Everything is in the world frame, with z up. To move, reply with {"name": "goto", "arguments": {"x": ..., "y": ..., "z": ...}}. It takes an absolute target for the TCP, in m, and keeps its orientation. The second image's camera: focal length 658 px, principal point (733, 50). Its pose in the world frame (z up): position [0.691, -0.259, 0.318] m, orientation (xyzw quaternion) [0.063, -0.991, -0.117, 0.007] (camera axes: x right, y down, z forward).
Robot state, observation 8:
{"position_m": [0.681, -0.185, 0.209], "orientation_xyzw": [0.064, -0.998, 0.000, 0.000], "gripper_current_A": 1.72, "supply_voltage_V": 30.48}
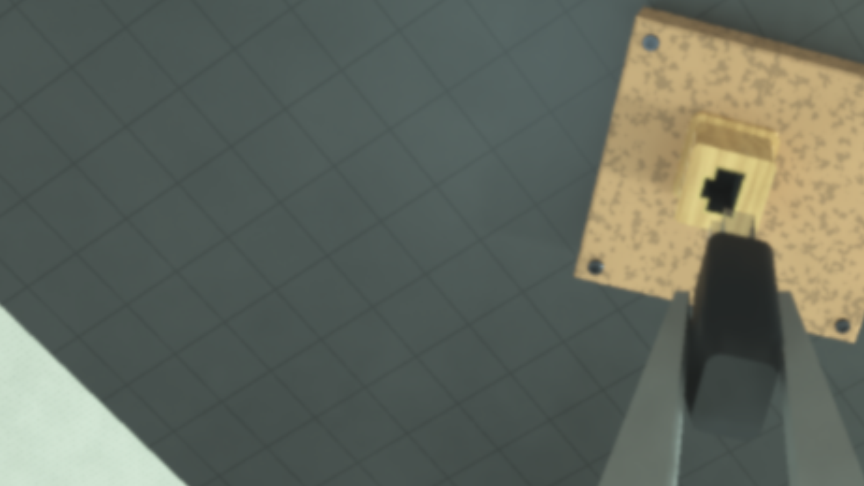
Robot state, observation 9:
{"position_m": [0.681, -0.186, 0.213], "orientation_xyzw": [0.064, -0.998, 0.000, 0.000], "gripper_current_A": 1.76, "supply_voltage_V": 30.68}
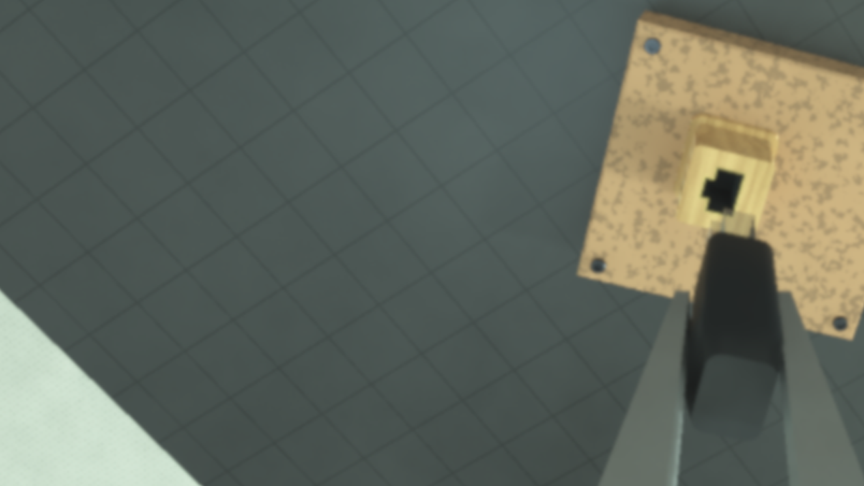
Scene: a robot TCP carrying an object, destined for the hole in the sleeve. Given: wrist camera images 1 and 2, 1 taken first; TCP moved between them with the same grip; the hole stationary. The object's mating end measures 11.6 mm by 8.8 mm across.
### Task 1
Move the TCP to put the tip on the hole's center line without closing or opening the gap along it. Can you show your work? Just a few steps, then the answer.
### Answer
Now at [0.681, -0.186, 0.213]
Move by [0.002, 0.001, 0.000]
x: 0.681 + 0.002 = 0.683
y: -0.186 + 0.001 = -0.185
z: 0.213 + 0.000 = 0.213
Answer: {"name": "goto", "arguments": {"x": 0.683, "y": -0.185, "z": 0.213}}
